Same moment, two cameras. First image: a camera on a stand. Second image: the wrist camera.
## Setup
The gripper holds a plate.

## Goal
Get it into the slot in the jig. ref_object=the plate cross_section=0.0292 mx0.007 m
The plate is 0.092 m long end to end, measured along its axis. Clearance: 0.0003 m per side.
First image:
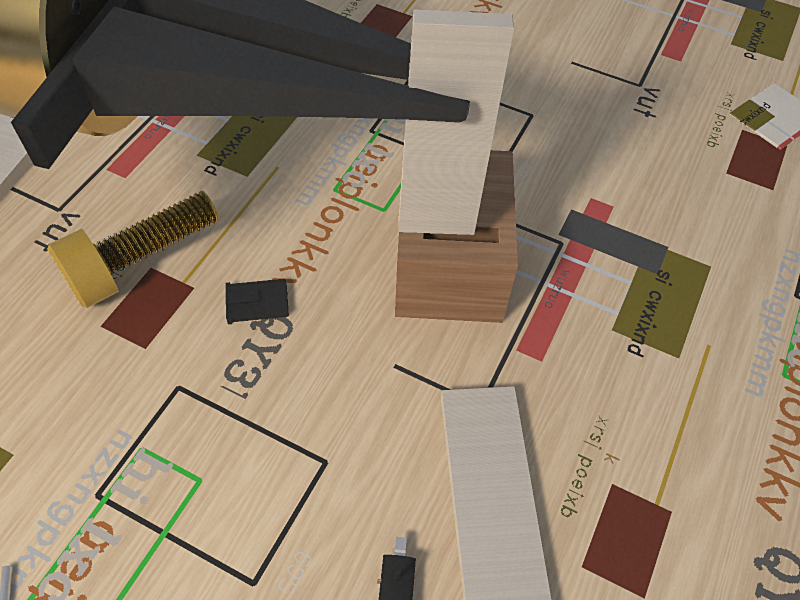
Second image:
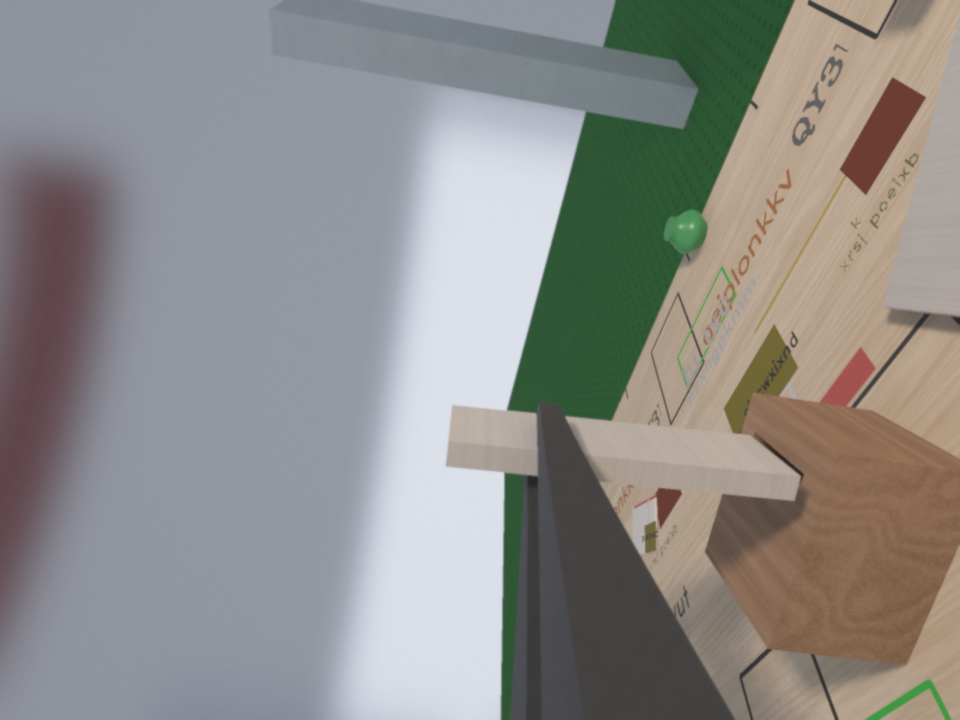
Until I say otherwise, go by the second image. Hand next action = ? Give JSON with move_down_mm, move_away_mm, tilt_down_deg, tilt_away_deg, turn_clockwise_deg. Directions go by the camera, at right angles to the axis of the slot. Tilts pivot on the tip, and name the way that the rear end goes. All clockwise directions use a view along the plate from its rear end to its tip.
{"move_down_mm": -0.9, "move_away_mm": 10.9, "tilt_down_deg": -2, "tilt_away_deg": -2, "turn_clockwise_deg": 2}
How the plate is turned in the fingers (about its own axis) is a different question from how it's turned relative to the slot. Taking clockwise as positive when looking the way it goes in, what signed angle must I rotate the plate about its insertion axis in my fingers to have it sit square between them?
15.6°
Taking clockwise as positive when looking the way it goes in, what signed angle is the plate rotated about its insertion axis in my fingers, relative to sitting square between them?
-15.6°
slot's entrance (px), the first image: (461, 233)
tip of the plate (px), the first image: (436, 227)
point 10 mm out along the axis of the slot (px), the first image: (463, 217)
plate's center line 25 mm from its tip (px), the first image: (442, 181)
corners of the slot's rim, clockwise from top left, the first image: (424, 223), (498, 227), (498, 242), (423, 238)
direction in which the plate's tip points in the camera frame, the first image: [-0.05, 0.59, 0.81]
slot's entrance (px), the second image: (772, 462)
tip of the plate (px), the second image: (771, 465)
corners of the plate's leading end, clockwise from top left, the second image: (750, 435), (801, 476), (795, 500), (745, 456)
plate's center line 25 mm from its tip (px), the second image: (684, 456)
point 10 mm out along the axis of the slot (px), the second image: (741, 458)
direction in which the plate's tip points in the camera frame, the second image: [0.99, 0.10, 0.04]
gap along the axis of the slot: 6.9 mm
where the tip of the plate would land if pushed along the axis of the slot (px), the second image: (794, 468)
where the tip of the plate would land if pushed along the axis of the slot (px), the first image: (434, 238)
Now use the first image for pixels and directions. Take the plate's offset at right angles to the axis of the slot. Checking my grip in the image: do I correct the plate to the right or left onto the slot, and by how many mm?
Right, 10.1 mm
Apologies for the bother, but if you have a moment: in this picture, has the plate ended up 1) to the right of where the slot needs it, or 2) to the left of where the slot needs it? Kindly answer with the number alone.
2
